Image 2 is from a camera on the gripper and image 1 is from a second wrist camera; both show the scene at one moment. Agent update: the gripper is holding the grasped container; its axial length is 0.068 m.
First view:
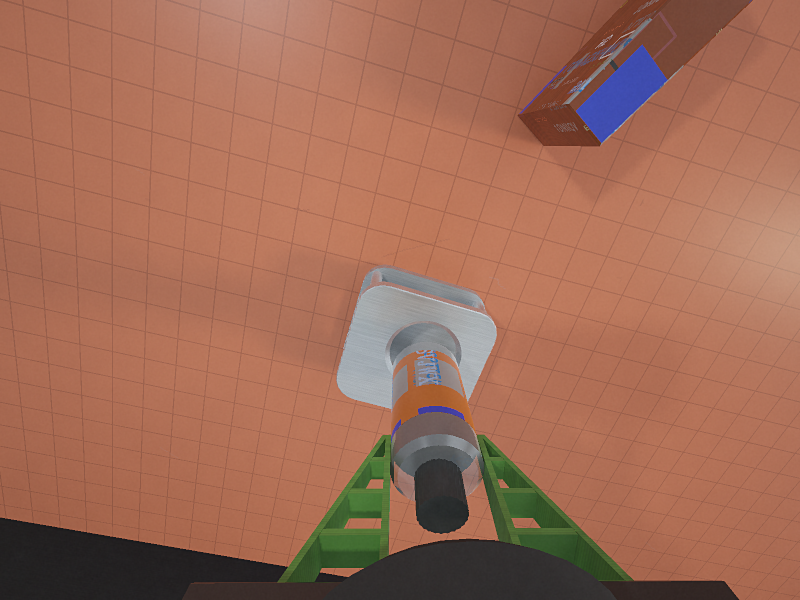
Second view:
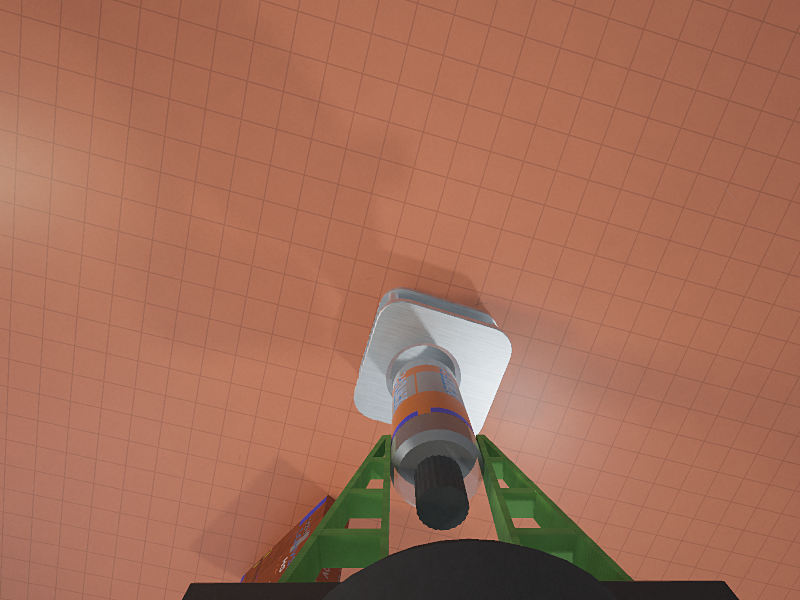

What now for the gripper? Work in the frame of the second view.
It's lined up and straight, so slide it straight in.
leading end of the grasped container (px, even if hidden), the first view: [424, 368]
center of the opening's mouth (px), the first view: [423, 355]
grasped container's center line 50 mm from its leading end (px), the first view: [435, 459]
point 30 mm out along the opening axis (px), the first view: [428, 397]
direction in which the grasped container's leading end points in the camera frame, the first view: [-0.01, -0.38, 0.93]
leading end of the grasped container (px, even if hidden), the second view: [424, 386]
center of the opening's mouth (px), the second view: [423, 378]
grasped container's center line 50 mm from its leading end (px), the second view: [435, 461]
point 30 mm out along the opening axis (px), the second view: [428, 413]
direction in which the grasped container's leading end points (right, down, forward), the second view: [0.00, -0.23, 0.97]
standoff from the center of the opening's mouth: 9.3 mm
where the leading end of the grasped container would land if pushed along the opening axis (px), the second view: [423, 377]
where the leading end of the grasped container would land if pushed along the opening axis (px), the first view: [423, 356]
